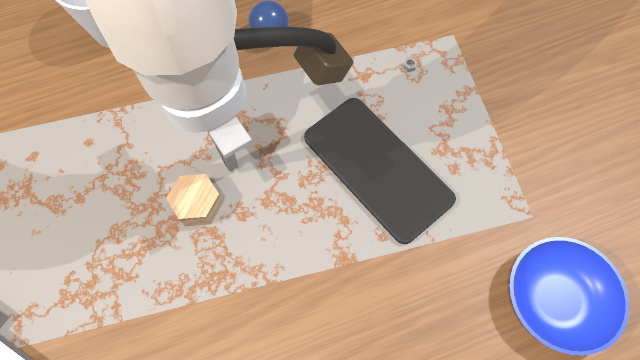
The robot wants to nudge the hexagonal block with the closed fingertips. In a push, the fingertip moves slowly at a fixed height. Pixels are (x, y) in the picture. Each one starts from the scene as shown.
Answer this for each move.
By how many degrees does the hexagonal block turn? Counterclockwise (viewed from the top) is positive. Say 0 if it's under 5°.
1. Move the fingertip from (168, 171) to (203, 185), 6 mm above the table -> -36
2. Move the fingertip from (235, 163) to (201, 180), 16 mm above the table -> 9
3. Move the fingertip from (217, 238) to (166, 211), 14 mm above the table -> -29
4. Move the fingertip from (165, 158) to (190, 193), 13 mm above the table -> 0
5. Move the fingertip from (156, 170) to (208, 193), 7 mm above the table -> -49
